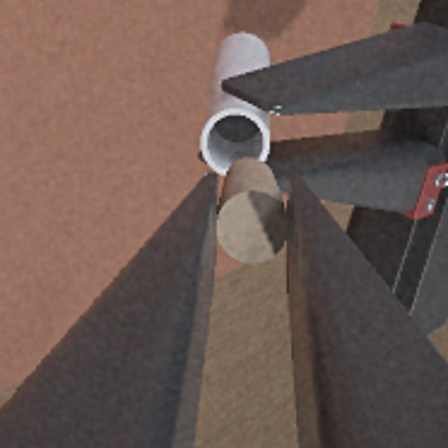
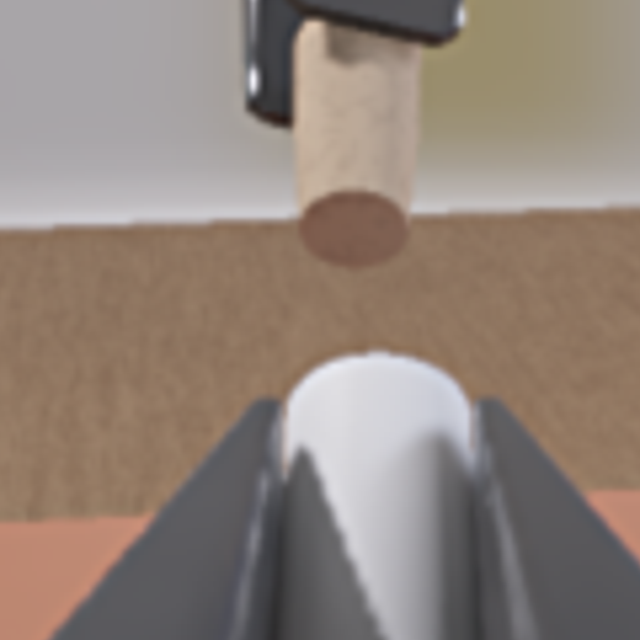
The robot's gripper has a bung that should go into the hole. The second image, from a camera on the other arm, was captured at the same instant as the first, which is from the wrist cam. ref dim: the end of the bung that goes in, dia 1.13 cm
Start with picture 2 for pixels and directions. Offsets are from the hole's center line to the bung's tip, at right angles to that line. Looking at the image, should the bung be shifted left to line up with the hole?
No
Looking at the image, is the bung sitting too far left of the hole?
Yes
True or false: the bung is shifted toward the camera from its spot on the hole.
True
